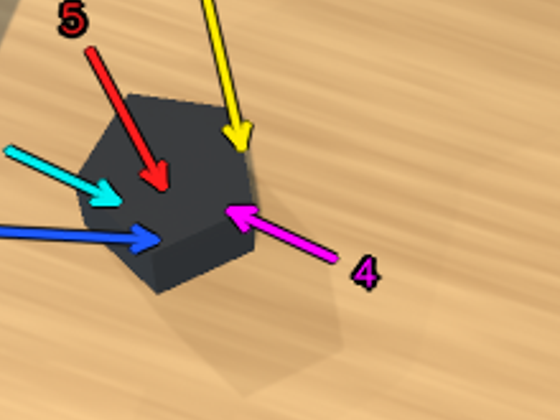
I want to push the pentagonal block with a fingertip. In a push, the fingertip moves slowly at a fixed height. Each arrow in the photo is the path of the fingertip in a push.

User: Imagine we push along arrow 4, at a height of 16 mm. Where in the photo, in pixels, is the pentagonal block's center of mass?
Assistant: [171, 190]

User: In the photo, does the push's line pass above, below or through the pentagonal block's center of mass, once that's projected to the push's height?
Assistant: Through it

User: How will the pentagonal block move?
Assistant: It slides along with almost no turn.
